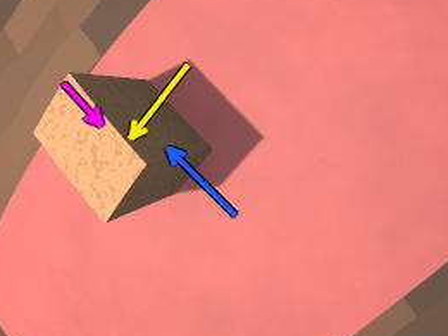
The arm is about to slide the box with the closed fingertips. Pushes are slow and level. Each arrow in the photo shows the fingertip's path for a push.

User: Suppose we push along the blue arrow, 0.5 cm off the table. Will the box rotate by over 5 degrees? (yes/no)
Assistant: no
